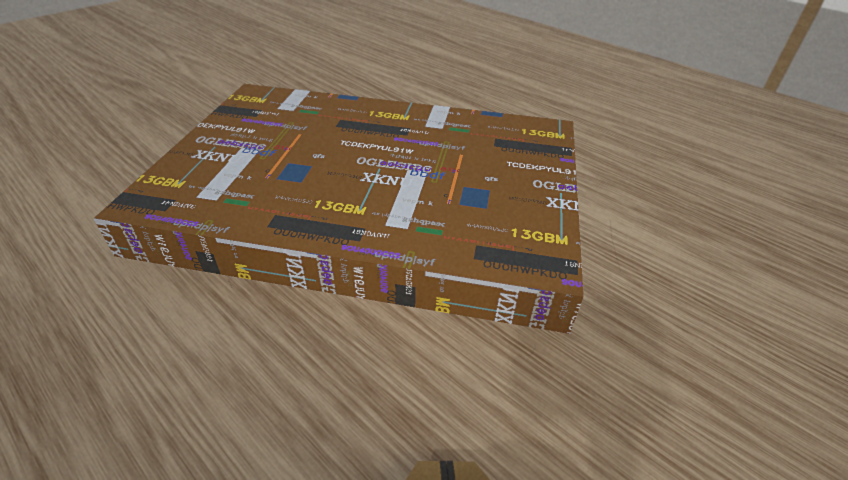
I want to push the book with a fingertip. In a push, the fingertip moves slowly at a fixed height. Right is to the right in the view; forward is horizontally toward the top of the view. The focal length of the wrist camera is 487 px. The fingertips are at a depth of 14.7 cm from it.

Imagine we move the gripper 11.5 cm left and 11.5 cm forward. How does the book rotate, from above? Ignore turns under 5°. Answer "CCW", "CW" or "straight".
CW

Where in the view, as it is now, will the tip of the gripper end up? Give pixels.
[196, 221]

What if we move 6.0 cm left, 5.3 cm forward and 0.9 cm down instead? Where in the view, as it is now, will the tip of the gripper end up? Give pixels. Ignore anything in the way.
[287, 343]
